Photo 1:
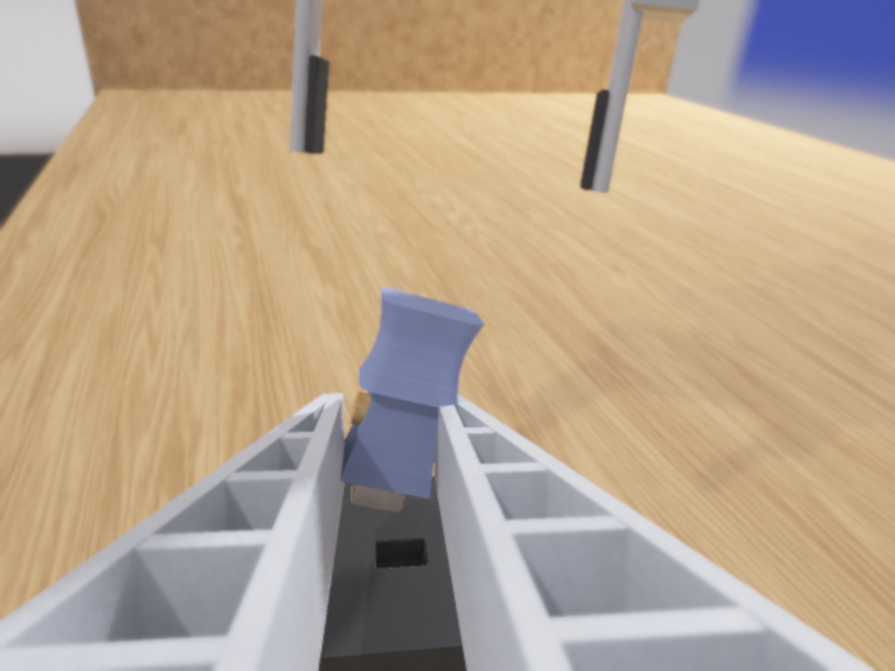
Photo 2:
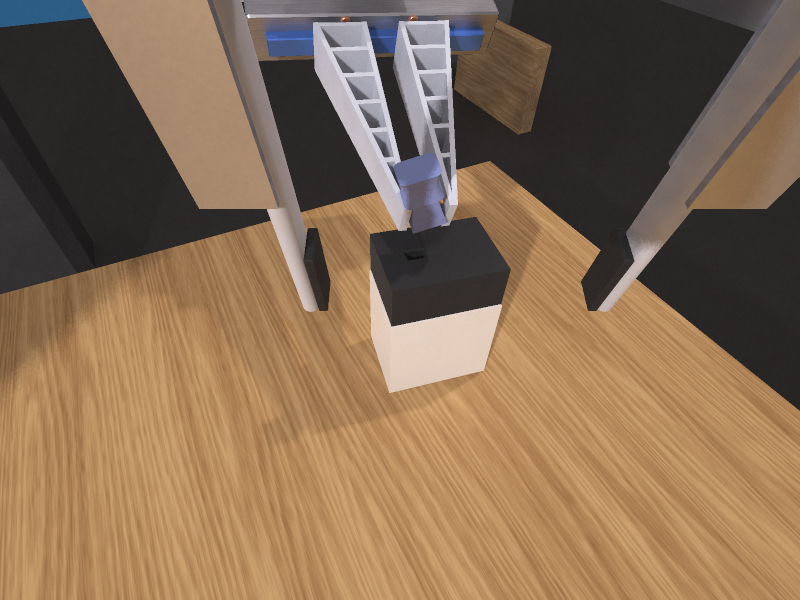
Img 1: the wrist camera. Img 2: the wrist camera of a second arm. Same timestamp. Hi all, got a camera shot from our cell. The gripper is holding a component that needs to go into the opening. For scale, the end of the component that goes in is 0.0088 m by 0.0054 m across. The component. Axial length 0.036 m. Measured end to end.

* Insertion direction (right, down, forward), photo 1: [-0.06, 0.87, 0.50]
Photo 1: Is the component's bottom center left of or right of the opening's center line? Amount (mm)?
4.8 mm left
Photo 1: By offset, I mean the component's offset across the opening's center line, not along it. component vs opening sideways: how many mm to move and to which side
4.8 mm, right
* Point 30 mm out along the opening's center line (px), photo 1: (404, 428)
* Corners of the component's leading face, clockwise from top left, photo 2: (416, 222), (434, 217), (437, 226), (419, 231)
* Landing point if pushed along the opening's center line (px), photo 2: (424, 250)
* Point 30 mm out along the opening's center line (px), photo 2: (419, 200)
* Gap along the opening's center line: 15.3 mm
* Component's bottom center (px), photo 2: (427, 224)
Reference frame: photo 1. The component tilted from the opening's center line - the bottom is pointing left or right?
Left
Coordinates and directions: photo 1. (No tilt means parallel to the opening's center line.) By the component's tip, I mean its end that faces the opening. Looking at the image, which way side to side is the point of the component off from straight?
Left
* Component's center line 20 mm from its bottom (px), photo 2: (422, 196)
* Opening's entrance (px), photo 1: (400, 553)
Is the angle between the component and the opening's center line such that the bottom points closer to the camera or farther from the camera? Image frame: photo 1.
Closer
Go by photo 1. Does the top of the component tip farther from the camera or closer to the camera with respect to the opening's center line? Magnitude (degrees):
15 deg farther
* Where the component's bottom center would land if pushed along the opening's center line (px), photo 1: (374, 560)
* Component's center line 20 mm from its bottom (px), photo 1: (405, 396)
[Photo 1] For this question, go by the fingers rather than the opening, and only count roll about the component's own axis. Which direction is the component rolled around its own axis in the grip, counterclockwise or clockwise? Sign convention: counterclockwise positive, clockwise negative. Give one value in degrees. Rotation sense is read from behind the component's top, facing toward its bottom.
2
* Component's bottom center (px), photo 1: (375, 500)
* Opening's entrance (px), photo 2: (415, 254)
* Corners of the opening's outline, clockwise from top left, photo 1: (375, 542), (423, 539), (427, 564), (376, 567)
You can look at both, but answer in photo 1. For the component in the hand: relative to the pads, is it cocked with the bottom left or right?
Left
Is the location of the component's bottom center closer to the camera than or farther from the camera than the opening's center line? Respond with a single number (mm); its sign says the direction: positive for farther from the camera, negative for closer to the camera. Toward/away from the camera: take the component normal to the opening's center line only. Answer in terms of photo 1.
-1.7
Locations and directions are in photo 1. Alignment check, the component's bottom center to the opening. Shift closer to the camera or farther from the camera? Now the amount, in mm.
1.7 mm farther
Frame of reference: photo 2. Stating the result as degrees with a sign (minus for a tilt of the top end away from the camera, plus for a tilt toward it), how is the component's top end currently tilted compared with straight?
+18°
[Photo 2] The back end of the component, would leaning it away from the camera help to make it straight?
Yes
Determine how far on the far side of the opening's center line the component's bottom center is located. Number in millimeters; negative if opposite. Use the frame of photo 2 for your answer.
3.1
